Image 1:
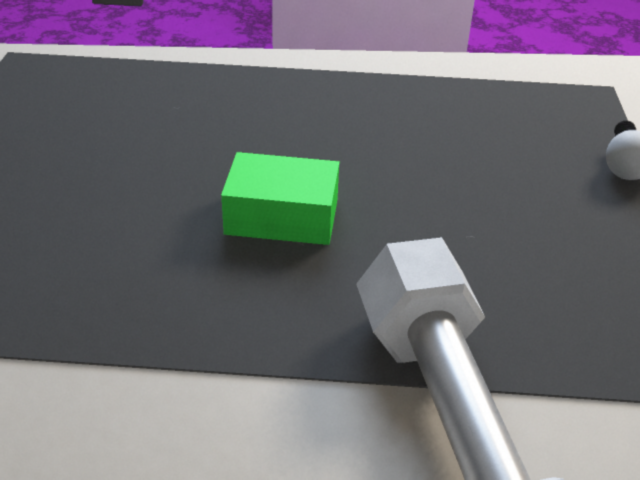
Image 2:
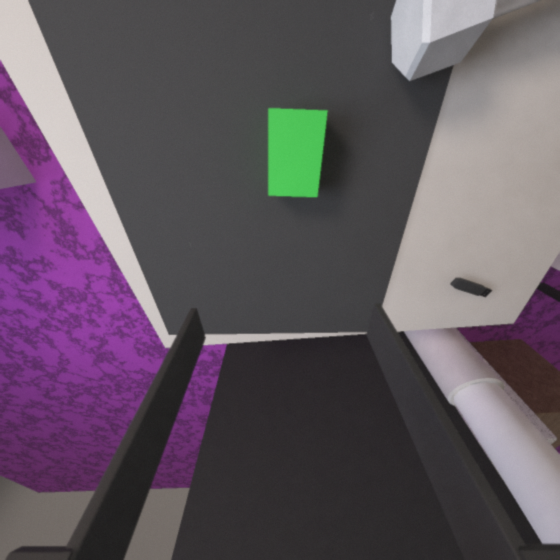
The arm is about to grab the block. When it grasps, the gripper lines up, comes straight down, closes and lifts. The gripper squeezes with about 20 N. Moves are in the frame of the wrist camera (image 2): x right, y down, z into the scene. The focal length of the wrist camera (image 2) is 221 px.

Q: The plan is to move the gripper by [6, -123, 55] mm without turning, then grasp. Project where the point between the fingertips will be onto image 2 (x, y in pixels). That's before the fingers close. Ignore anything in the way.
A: [291, 154]

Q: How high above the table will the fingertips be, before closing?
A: 31 mm

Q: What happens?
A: The fingers miss it, and close on air.
